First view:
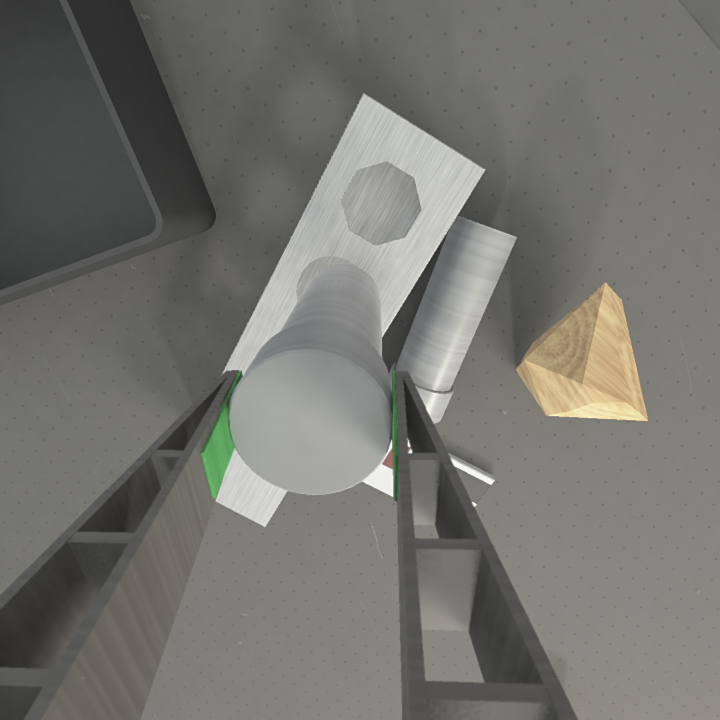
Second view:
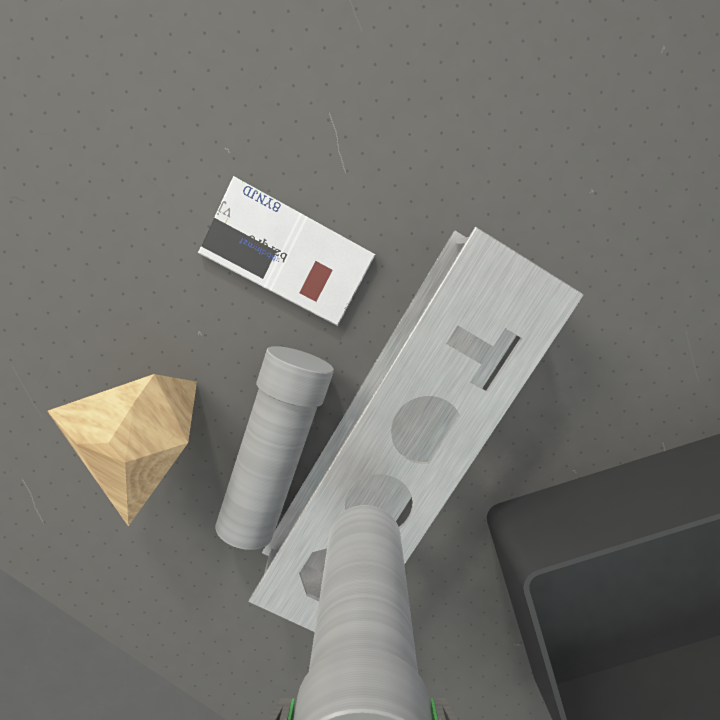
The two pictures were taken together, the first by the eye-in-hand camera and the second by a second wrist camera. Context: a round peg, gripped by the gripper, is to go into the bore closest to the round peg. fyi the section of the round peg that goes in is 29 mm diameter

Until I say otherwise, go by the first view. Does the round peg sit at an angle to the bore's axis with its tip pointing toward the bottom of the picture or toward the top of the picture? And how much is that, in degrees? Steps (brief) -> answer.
Tip at [342, 302]
50 mm back along its center line: [330, 349]
If it were straight, that would be at [321, 340]
The difference has a component of 8.3 px toward the bottom of the picture
At about 3.41 px/mm, that's 8.3 / 3.41 = 2.4 mm
Its rear end leans asin(2.4 / 50) = 3° that way, so its tip points toward the top of the picture
=> up, 3°
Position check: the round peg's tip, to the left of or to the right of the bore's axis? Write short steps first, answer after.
Tip at [342, 302], bore at [331, 292]
Gap along the axis ≈ 23.5 mm
Pushed straight in, it lands at [349, 290]
Its miss has a component of 17.4 px right
Scale that way ≈ 2.35 px/mm
Offset = 17.4 / 2.35 = 7.4 mm
=> right
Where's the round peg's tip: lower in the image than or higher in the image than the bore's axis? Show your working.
Tip at [342, 302], bore at [331, 292]
Gap along the axis ≈ 23.5 mm
Pushed straight in, it lands at [349, 290]
Its miss has a component of 2.5 px toward the top of the picture
Scale that way ≈ 2.34 px/mm
Offset = 2.5 / 2.34 = 1.1 mm
=> higher
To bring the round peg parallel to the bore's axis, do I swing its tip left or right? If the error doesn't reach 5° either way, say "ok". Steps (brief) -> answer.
Tip at [342, 302]
50 mm back along its center line: [330, 349]
If it were straight, that would be at [321, 340]
The difference has a component of 8.4 px right
At about 3.54 px/mm, that's 8.4 / 3.54 = 2.4 mm
Its rear end leans asin(2.4 / 50) = 3° that way, so its tip points left
=> ok
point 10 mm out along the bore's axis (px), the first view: [328, 297]
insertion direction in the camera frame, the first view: [0.08, -0.32, 0.94]
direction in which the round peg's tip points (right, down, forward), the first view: [0.03, -0.37, 0.93]
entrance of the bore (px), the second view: [379, 505]
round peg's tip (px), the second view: [364, 538]
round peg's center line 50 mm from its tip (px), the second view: [363, 628]
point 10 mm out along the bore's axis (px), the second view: [380, 517]
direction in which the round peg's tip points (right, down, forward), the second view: [0.01, -0.17, 0.99]
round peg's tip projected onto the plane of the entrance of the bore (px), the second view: [362, 508]
